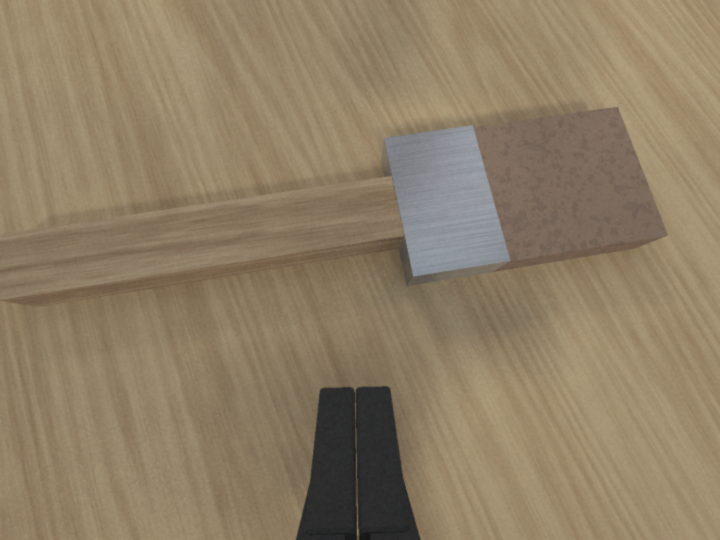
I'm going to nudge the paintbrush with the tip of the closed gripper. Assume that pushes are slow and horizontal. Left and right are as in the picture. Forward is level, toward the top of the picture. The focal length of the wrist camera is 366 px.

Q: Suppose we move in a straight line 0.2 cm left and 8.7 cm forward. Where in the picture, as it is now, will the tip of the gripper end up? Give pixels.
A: [350, 98]

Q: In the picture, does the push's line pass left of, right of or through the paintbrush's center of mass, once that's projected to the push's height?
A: Left of it

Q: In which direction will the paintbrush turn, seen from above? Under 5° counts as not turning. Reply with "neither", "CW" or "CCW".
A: CW
